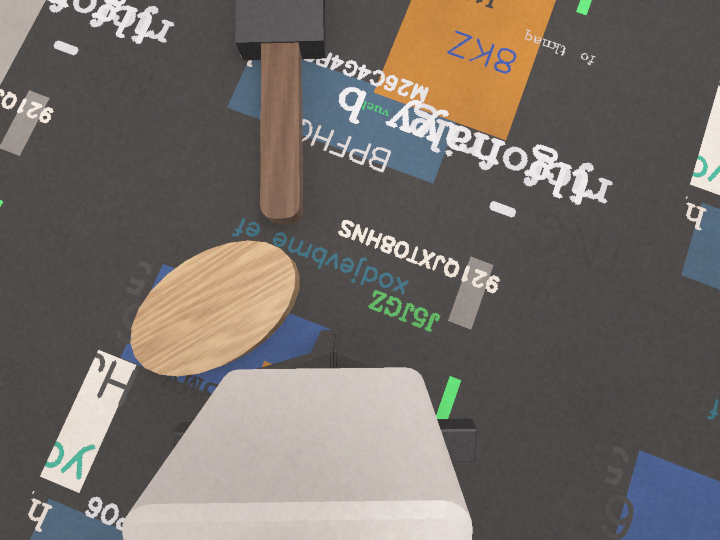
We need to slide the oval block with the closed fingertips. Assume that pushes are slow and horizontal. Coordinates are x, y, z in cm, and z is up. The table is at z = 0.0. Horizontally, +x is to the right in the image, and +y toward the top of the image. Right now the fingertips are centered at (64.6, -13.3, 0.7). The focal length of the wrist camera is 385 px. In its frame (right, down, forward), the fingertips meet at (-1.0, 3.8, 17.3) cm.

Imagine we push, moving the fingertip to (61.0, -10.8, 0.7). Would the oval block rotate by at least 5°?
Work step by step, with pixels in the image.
The push goes from (337, 354) to (257, 299).
In the image, it goes mostly left.
The center of mass is at (219, 307).
The push's line passes above the center of mass.
Pushing left, above the center of mass, turns it counterclockwise.
Answer: Yes.

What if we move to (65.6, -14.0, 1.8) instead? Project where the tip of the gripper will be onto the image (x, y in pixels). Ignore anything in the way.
(359, 372)

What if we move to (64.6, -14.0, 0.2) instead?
(337, 369)

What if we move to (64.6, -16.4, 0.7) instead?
(336, 425)

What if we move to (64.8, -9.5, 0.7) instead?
(341, 270)

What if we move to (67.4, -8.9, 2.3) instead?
(401, 252)
